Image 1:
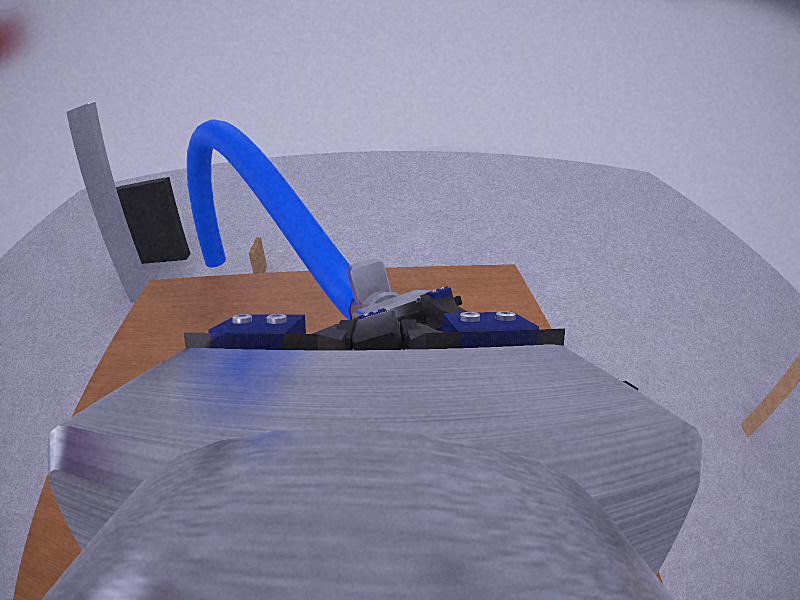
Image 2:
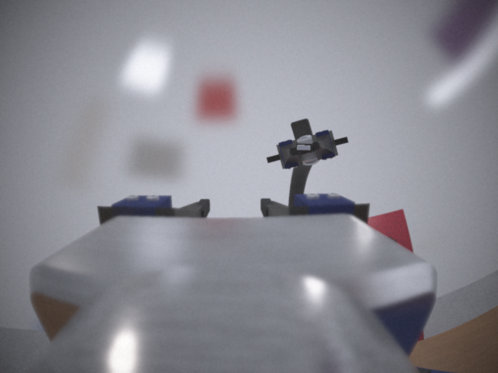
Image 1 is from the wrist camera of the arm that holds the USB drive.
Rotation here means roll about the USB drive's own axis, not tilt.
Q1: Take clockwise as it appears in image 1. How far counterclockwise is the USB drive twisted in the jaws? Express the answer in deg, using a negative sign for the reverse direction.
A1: 15

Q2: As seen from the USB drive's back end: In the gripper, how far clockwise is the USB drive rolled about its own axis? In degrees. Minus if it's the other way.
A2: -15

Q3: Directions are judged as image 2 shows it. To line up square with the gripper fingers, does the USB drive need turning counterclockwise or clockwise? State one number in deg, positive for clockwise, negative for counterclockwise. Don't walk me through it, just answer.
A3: -15

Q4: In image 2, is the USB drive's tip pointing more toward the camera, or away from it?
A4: Toward

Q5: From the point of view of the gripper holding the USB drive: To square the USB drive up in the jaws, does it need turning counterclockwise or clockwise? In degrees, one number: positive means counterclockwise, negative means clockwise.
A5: -15
